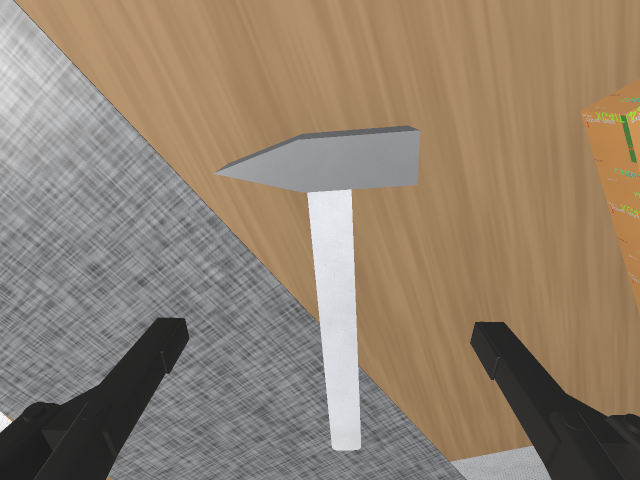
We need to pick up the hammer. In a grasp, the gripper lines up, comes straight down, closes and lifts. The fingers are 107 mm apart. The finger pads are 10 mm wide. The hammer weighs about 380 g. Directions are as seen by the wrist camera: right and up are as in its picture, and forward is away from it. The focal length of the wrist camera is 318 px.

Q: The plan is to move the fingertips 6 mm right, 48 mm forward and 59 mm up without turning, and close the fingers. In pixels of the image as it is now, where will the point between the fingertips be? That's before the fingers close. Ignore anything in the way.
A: (336, 191)

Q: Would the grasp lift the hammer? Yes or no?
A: Yes
